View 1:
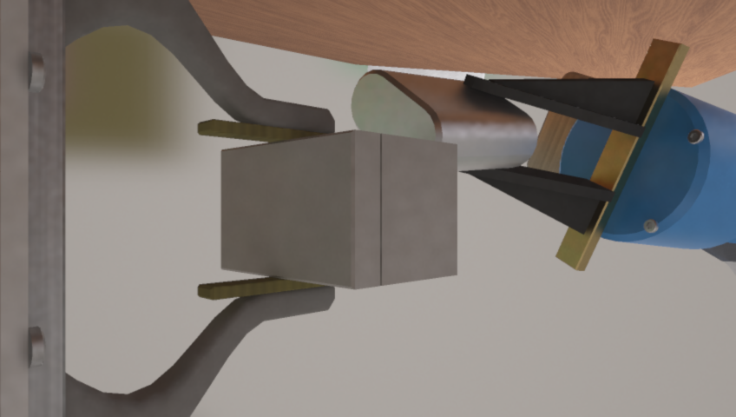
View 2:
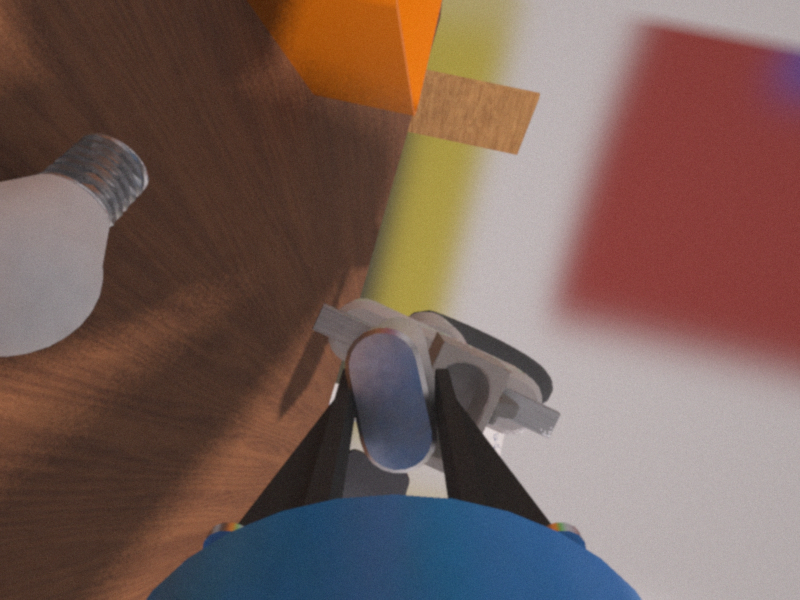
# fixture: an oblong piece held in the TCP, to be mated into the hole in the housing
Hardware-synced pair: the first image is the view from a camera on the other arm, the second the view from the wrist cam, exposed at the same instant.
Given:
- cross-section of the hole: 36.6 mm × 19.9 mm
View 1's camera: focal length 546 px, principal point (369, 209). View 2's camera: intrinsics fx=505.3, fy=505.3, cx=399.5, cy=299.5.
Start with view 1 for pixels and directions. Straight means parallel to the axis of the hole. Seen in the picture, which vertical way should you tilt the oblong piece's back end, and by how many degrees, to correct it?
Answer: Down, 5°
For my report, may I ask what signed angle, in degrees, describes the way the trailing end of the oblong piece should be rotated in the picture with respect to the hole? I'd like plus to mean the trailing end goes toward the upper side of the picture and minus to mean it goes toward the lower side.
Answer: -5°
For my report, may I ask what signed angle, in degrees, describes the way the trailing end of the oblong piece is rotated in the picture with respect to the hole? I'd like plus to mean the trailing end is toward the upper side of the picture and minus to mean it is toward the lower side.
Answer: +5°
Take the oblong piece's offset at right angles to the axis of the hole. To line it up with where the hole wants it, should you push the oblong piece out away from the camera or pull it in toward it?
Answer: Pull in
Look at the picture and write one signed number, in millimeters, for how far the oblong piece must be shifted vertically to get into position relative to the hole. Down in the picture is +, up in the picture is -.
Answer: +22.2 mm
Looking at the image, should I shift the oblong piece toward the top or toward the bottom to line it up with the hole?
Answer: Shift it toward the bottom of the image.
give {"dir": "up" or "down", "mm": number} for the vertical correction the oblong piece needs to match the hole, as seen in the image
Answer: {"dir": "down", "mm": 22.2}
